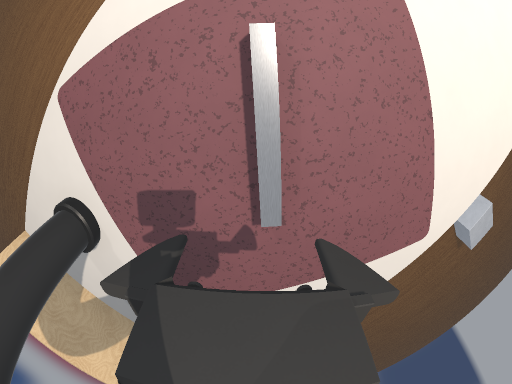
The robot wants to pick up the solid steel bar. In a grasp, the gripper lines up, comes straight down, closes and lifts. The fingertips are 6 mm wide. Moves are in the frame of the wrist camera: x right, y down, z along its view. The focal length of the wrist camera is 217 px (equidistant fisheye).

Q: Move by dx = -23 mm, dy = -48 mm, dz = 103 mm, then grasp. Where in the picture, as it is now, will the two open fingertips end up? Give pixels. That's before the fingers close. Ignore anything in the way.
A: (196, 169) and (265, 171)

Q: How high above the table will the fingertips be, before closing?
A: 7 mm

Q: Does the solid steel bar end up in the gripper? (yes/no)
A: no

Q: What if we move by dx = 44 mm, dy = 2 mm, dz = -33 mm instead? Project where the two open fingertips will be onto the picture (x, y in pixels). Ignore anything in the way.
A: (272, 262) and (415, 253)

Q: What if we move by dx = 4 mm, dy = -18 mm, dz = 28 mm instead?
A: (204, 202) and (309, 205)

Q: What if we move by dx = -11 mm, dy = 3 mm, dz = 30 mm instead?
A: (185, 232) and (287, 236)

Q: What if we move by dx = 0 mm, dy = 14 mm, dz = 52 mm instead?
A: (208, 242) and (297, 244)
